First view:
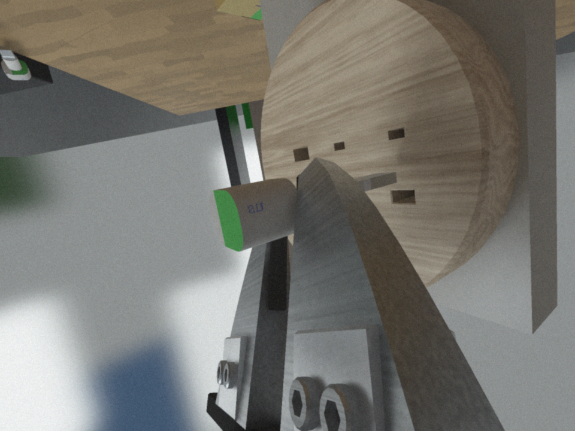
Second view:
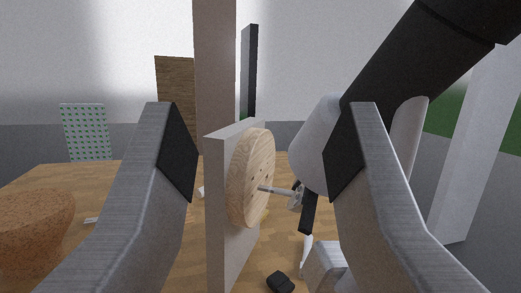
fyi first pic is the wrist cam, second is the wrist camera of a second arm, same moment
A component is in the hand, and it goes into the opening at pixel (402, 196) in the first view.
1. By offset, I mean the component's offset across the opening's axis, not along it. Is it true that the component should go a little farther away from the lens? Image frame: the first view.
Yes

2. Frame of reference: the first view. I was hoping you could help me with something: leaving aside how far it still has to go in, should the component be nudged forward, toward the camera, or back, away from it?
back

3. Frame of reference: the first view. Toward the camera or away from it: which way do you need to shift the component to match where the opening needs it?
Away

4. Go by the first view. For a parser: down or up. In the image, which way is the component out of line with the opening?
up

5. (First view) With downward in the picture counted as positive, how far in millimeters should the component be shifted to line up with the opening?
+7 mm

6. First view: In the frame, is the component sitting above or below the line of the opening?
Above

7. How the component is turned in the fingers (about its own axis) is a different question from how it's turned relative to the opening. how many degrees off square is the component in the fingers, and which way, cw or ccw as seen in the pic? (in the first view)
27° cw

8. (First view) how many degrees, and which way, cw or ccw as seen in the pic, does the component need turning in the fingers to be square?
27° ccw
